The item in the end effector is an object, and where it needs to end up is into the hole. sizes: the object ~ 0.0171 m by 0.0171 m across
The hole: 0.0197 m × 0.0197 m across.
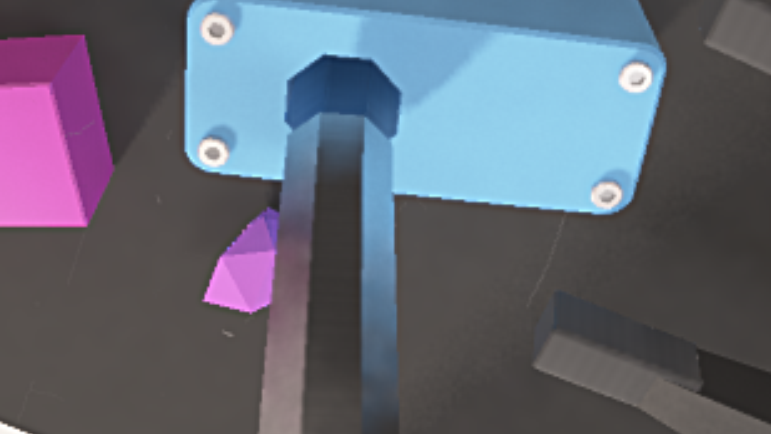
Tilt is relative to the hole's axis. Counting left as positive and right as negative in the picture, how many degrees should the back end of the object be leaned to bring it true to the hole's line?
4°
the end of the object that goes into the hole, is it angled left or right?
left
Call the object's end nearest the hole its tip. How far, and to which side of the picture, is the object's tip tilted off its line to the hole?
4° to the left
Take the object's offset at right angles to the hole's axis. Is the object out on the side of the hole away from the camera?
Yes
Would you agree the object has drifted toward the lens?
No
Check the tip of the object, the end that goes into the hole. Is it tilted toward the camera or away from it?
Toward the camera
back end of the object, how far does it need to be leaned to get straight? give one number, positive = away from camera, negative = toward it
-7°
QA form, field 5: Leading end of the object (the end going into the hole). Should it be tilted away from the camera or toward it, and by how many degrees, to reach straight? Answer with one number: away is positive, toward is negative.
7°
